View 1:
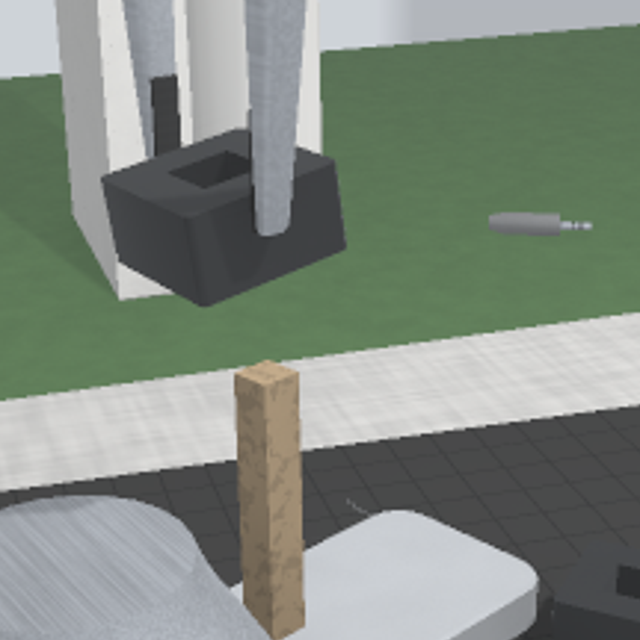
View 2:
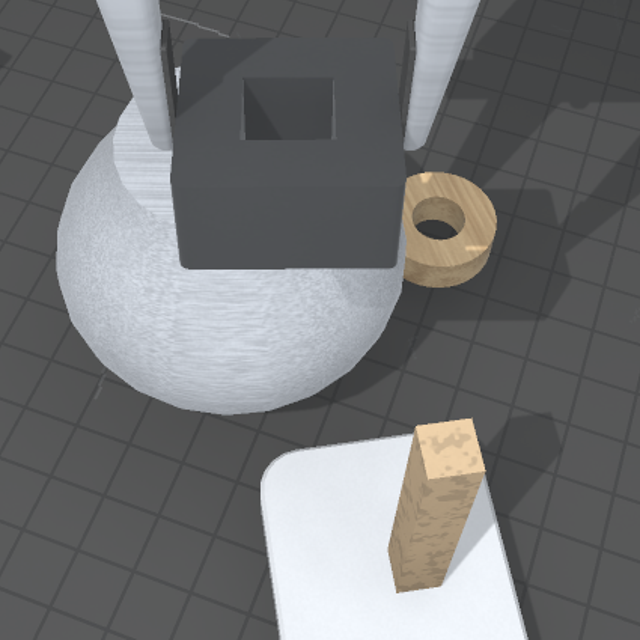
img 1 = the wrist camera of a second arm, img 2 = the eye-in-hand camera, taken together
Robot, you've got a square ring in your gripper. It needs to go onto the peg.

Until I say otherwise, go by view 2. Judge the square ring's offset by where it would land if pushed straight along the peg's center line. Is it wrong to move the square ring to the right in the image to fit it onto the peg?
No
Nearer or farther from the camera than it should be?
farther
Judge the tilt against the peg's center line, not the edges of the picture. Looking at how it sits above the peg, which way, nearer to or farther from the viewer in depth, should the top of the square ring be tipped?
Toward the viewer
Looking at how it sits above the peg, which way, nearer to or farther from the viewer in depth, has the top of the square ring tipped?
Away from the viewer
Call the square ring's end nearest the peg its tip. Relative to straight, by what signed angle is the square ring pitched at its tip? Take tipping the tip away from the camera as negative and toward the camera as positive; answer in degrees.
+7.8°
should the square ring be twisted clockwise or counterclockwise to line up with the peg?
counterclockwise
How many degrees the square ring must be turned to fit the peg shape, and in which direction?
8.6° counterclockwise
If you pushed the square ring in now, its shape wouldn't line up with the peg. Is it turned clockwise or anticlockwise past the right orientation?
It's turned clockwise past it.
